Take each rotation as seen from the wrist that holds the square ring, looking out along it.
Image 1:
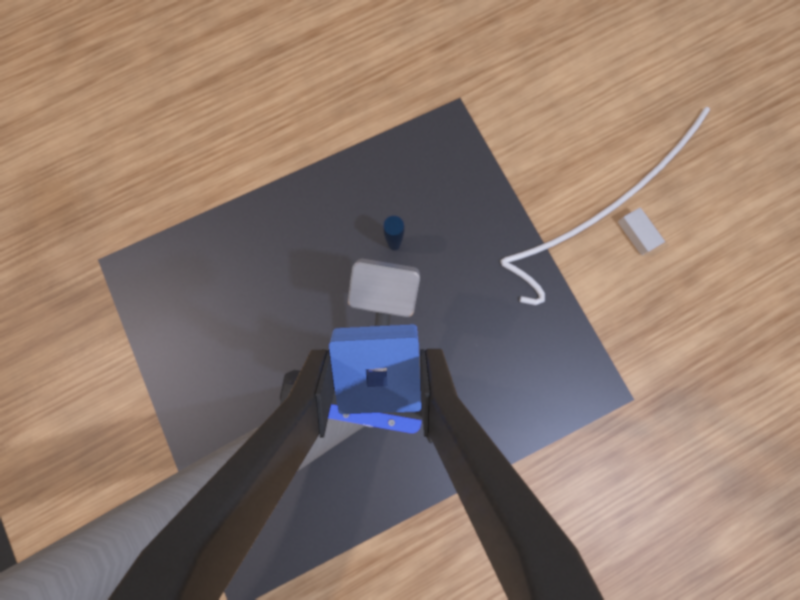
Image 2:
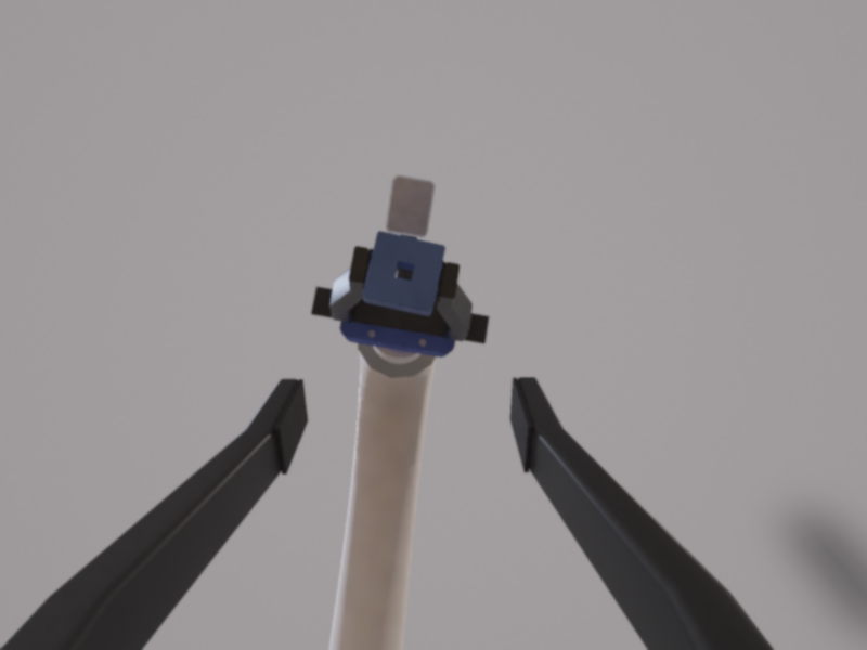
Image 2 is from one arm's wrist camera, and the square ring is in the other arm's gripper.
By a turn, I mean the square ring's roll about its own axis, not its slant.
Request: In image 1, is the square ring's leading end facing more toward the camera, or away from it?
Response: Away

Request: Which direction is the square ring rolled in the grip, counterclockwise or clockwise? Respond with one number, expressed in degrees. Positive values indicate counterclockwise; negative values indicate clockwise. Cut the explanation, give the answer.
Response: +3

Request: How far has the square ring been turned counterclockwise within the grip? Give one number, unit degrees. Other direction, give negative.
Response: +3
